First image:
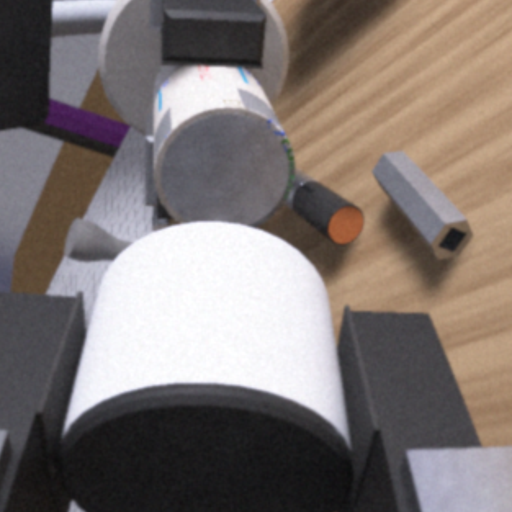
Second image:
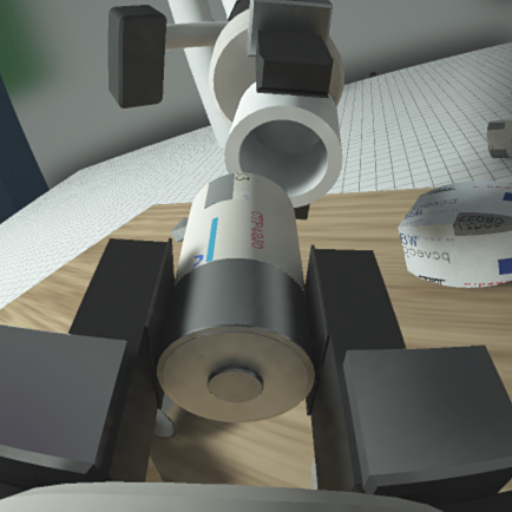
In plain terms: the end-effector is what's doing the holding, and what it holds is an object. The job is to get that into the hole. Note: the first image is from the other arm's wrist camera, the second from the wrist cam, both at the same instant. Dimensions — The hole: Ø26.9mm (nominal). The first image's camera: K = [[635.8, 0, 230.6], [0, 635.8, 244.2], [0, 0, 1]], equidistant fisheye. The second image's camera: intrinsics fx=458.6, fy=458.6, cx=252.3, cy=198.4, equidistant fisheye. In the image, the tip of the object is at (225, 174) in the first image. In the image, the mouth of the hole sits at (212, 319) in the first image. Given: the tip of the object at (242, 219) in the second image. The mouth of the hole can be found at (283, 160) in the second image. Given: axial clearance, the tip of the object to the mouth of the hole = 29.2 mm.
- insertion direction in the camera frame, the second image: [0.11, -0.58, 0.81]
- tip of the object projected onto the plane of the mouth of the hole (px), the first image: (221, 276)

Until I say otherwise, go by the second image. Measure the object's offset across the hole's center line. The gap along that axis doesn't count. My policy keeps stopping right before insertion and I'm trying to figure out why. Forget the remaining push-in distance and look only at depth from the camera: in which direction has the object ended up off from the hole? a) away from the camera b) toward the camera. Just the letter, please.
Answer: a

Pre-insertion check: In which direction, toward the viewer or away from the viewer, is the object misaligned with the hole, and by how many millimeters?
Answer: Away from the viewer, 1.4 mm
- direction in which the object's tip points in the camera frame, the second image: [0.01, -0.49, 0.87]

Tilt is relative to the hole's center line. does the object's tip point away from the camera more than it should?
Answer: yes

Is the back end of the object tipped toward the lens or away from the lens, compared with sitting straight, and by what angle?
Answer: Toward the lens, 7°
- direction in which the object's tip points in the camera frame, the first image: [0.11, 0.51, -0.85]
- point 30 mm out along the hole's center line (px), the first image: (218, 210)
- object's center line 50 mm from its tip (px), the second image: (235, 381)

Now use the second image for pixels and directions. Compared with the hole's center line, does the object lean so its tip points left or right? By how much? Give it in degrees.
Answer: left, 5°

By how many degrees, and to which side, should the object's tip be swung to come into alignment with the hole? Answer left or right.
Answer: 5 degrees, right
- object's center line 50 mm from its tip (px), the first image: (205, 92)
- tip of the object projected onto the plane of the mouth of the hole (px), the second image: (255, 159)

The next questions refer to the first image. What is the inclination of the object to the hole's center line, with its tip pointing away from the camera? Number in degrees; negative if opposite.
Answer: -6

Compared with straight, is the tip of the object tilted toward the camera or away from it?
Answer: The tip is tilted 6° toward the camera.

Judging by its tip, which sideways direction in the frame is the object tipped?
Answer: Right

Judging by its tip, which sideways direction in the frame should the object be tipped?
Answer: Left

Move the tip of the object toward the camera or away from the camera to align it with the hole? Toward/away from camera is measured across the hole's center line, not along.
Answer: away

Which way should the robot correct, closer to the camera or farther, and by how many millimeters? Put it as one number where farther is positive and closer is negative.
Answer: +8.3 mm
